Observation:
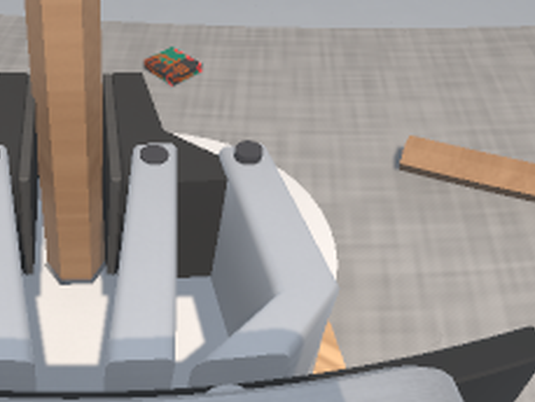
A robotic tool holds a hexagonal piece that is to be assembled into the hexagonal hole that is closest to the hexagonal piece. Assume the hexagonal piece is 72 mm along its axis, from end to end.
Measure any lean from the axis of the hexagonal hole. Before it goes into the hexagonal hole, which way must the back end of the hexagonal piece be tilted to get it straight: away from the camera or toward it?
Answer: The back end must be tilted 2.9° away from the camera.
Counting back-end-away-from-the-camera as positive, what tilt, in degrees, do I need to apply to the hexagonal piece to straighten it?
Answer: 2.9 degrees
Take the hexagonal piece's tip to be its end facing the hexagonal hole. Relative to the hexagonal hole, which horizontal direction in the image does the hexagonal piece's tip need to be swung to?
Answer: Right
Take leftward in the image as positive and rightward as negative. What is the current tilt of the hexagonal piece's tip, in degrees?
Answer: 1.9°
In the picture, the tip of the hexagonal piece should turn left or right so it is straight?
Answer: right
